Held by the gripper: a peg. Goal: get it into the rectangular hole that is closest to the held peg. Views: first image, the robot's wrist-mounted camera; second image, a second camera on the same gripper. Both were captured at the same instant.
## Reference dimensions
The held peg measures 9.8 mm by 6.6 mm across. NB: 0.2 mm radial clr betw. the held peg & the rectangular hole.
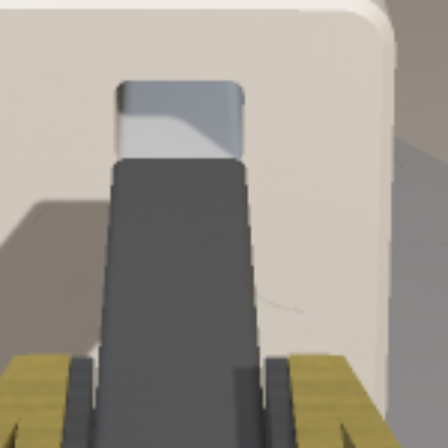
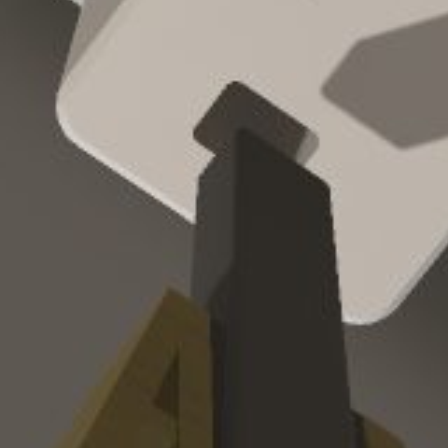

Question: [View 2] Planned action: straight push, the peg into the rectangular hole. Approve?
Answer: No. Shift the peg 0.6 mm left and 0.8 mm away from the camera. Then slide it straight in.
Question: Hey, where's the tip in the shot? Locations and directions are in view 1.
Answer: [179, 200]
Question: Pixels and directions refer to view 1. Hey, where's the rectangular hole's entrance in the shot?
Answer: [179, 122]
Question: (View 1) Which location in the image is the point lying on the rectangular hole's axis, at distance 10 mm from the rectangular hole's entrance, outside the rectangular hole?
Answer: [179, 170]
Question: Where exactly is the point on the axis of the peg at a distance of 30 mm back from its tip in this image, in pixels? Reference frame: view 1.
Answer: [179, 394]
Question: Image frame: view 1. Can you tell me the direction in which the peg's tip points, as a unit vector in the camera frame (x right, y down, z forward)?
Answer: [0.00, -0.23, 0.97]
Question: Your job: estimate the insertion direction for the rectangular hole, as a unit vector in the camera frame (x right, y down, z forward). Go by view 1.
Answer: [0.00, -0.23, 0.97]
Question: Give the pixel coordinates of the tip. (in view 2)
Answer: [263, 185]
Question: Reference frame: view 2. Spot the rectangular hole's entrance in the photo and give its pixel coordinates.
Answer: [256, 137]
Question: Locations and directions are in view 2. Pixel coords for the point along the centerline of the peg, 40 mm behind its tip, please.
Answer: [267, 418]
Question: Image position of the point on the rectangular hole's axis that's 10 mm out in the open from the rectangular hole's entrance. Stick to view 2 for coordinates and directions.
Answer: [256, 179]
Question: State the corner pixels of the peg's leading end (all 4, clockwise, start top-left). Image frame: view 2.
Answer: [239, 123], [334, 187], [288, 247], [193, 183]
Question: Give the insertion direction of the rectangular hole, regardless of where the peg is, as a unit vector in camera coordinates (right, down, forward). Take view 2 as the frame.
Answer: [0.00, -0.23, 0.97]
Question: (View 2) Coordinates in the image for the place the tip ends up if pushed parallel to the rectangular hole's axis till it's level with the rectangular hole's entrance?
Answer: [262, 129]
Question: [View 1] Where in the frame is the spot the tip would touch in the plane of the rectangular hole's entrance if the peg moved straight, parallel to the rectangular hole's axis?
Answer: [179, 134]
